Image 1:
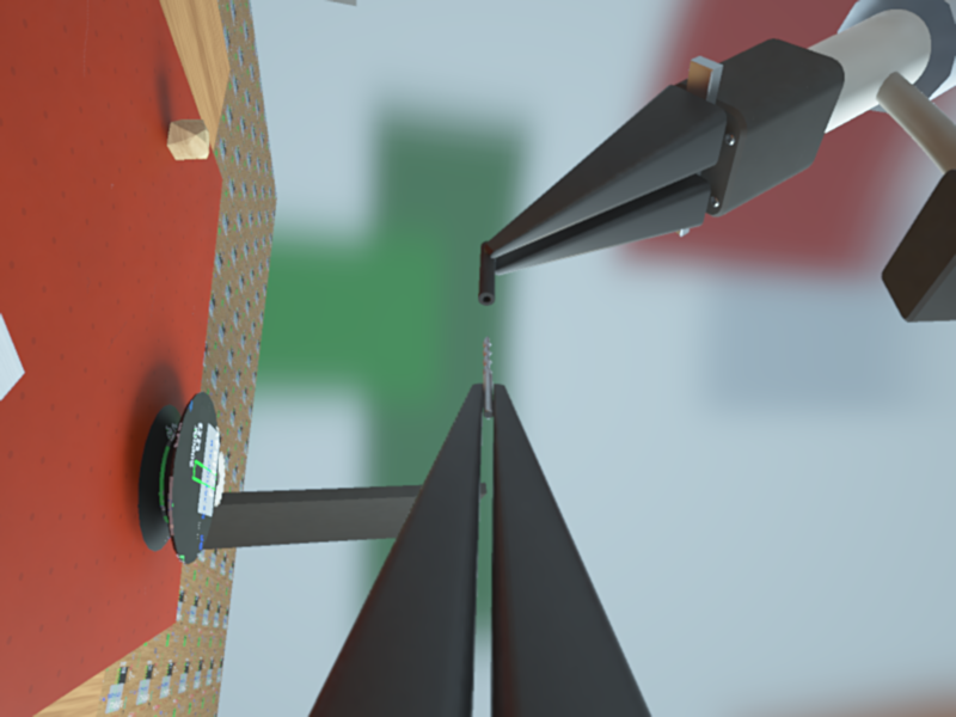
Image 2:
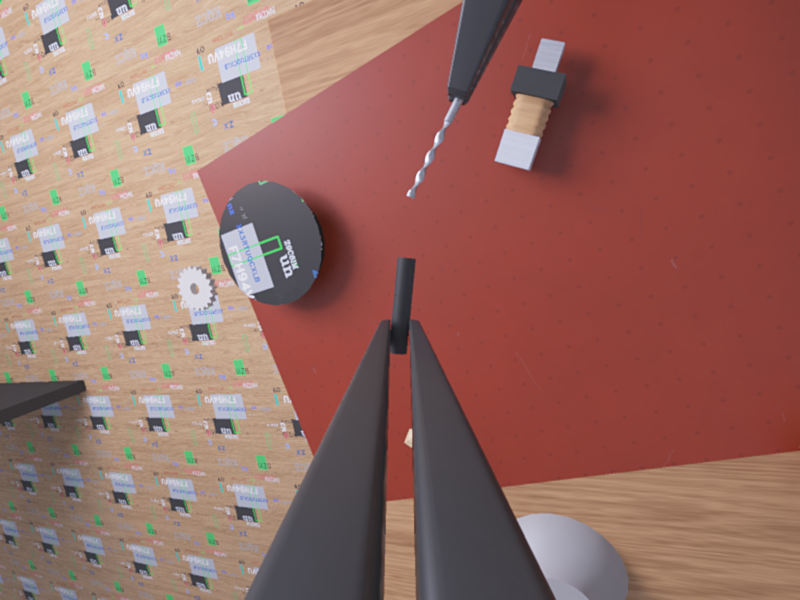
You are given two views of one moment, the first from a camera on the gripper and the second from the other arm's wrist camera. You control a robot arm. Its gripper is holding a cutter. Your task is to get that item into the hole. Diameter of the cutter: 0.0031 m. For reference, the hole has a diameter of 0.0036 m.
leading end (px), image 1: (487, 339)
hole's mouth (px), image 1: (486, 299)
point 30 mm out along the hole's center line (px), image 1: (485, 351)
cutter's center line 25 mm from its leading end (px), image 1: (487, 368)
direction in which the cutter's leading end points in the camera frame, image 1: [0.01, -0.44, 0.90]
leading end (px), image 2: (410, 197)
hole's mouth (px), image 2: (406, 258)
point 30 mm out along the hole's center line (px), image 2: (414, 179)
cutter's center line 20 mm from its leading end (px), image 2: (434, 148)
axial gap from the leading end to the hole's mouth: 23.2 mm
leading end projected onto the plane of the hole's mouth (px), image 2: (404, 257)
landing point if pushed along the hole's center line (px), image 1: (488, 300)
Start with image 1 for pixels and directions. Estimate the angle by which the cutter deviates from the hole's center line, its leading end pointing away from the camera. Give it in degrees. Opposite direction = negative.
22
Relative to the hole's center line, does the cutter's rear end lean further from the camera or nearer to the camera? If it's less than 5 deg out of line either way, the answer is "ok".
nearer
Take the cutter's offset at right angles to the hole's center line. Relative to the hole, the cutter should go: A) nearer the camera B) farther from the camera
A
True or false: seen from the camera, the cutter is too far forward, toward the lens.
False
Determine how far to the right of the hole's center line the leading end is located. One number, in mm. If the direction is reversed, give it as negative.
0.7
